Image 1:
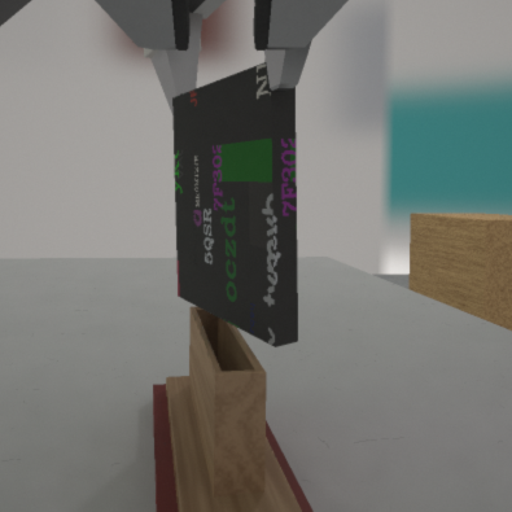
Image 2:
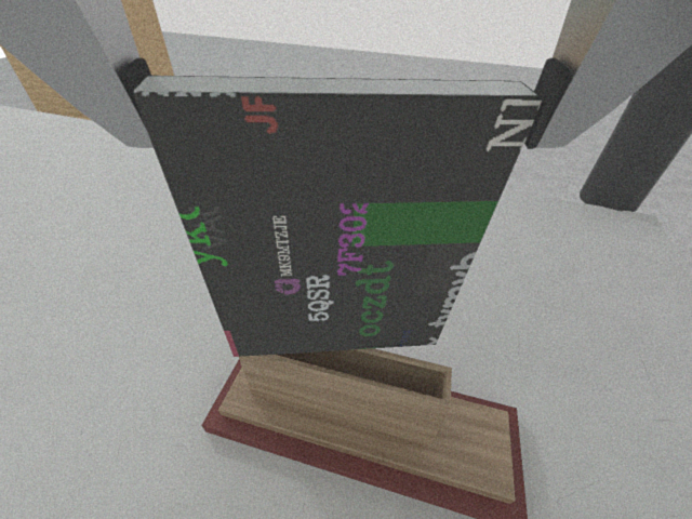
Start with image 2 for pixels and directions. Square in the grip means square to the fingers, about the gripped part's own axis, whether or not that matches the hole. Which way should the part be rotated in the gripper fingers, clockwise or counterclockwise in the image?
Clockwise

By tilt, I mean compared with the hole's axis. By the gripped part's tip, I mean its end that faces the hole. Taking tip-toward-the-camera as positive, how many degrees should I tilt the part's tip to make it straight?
3 degrees

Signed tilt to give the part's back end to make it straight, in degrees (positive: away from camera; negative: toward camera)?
+3°

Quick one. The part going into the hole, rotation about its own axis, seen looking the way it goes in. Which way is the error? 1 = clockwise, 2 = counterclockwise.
2

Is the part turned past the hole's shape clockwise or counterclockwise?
counterclockwise

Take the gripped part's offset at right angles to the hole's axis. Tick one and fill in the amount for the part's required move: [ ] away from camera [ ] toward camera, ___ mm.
Toward camera, 5.0 mm

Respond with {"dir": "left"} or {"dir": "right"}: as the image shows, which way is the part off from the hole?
{"dir": "left"}
